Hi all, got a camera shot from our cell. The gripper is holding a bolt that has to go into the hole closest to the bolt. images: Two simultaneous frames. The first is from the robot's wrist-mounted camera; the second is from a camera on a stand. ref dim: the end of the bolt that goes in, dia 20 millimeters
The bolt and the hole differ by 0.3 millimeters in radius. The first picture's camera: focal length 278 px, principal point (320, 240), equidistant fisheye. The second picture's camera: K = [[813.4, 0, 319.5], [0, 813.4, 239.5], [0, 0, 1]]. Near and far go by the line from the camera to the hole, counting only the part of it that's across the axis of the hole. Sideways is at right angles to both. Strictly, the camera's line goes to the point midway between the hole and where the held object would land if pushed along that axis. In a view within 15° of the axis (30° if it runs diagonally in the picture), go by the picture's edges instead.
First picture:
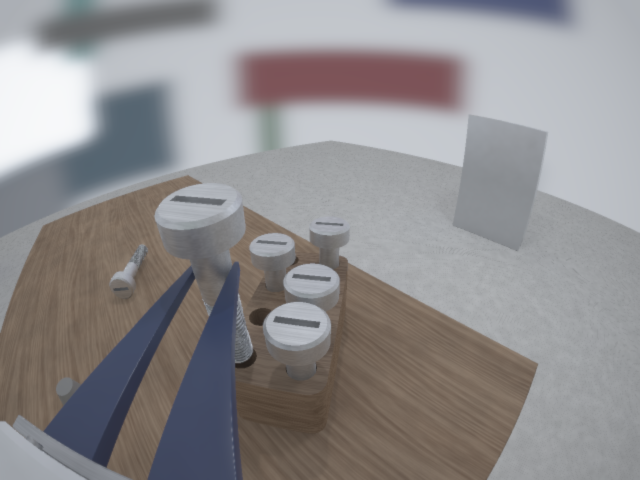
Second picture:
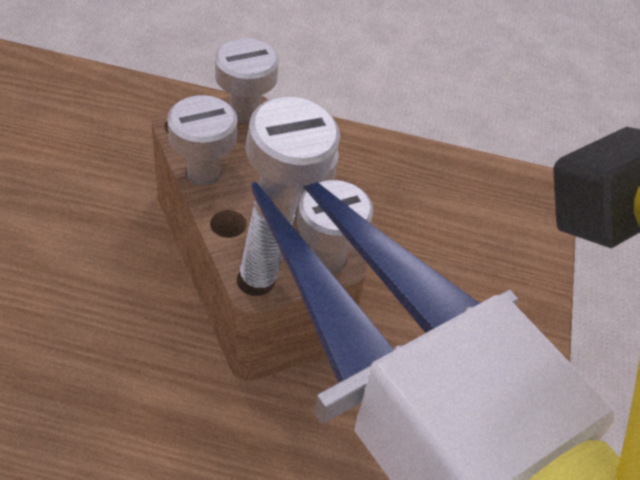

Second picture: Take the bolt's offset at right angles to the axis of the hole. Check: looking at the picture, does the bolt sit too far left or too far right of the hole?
Too far right
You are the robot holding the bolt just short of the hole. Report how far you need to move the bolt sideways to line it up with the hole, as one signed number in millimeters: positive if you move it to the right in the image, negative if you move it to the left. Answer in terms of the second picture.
-1 mm
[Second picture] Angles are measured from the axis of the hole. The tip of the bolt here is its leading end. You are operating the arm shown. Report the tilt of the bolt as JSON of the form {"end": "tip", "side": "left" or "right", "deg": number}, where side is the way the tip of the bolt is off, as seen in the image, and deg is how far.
{"end": "tip", "side": "left", "deg": 6}
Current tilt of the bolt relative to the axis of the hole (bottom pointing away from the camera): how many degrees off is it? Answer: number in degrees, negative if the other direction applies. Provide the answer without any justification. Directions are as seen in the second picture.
+4
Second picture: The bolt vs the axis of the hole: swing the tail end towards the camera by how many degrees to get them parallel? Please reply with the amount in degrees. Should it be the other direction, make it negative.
-4
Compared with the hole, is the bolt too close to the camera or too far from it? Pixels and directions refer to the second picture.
Too close
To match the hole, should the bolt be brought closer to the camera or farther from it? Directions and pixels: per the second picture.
Farther
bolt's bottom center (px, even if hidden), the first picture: (238, 351)
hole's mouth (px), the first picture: (242, 356)
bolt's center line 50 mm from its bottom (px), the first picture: (222, 302)
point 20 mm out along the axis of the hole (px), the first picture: (236, 338)
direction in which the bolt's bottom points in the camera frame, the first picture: [-0.03, 0.81, 0.58]
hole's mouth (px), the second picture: (255, 280)
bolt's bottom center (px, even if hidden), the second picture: (258, 272)
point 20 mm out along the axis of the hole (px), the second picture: (257, 256)
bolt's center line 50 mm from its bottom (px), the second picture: (273, 215)
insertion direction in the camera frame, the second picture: [-0.09, 0.64, 0.76]
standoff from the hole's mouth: 0.9 cm
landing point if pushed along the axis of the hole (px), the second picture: (257, 283)
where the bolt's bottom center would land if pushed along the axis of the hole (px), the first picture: (241, 359)
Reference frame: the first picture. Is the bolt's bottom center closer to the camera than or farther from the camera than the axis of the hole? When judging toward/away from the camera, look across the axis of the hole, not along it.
closer
